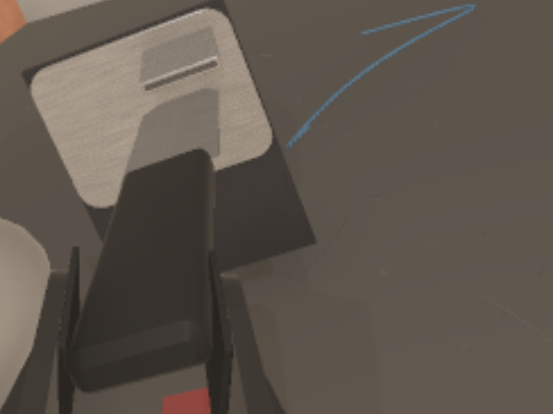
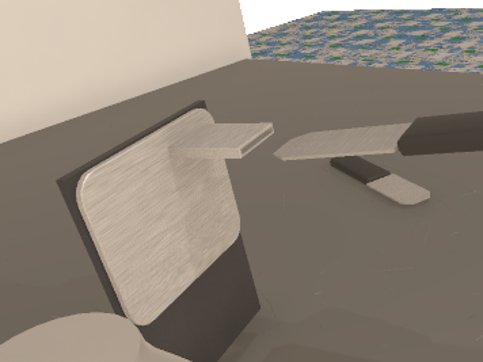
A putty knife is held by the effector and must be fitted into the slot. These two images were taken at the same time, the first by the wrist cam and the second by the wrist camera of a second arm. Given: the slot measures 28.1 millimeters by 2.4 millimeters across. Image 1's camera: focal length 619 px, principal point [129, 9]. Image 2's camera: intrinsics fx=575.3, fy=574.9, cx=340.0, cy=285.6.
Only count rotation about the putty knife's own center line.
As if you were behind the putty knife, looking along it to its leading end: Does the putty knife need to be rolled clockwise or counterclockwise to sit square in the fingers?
Clockwise

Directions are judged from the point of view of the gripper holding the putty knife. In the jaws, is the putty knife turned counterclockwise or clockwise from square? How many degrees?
25° counterclockwise

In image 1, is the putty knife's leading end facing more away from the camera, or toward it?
Away

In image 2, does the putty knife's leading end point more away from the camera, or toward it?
Away
